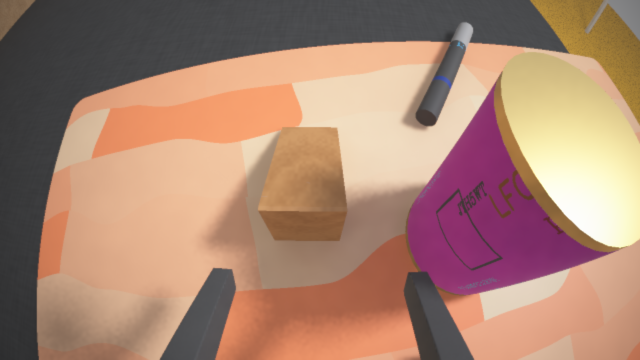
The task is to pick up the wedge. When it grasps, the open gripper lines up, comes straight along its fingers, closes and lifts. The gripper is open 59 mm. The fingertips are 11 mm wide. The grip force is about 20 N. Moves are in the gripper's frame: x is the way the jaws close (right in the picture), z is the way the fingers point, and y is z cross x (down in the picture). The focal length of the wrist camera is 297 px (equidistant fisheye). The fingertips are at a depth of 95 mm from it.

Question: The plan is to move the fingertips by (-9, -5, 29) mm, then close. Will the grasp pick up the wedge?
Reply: No.

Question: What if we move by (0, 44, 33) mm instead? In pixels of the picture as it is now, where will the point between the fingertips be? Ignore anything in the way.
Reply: (319, 299)

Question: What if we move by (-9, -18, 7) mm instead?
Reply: (293, 225)
